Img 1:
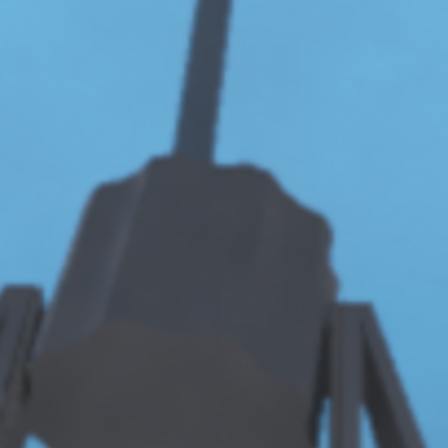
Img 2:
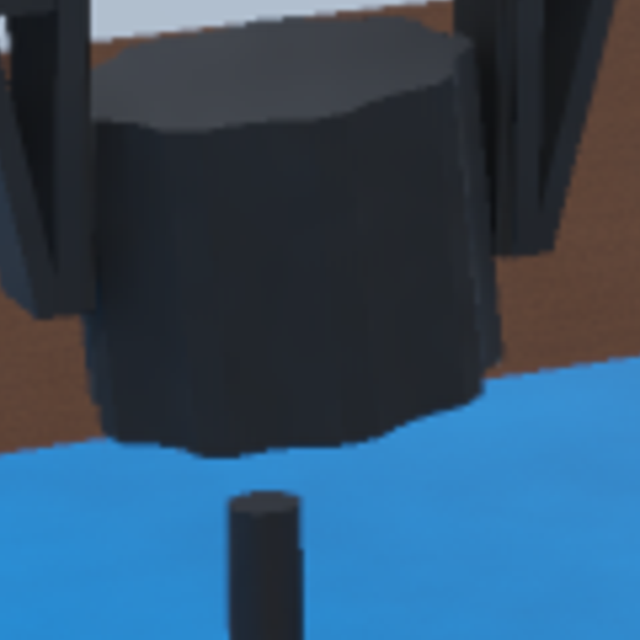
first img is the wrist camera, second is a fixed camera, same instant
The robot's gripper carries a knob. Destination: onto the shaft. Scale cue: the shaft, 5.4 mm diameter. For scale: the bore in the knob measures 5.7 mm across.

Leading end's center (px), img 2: (297, 389)
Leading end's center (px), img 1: (208, 254)
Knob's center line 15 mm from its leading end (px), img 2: (277, 190)
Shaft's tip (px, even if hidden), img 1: (183, 224)
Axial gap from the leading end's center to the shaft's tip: 7.2 mm
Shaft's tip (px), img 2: (263, 502)
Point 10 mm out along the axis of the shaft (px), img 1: (174, 287)
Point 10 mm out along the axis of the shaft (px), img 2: (261, 367)
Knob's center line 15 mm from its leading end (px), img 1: (184, 357)
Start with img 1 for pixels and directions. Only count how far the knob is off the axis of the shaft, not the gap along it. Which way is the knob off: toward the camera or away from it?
Toward the camera, 3.0 mm.
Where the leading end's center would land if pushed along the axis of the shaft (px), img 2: (299, 485)
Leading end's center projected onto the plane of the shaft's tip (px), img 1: (213, 209)
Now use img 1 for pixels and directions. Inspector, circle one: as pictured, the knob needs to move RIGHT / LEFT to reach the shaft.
Left
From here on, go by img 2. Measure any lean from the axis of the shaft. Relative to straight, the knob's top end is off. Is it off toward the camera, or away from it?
toward
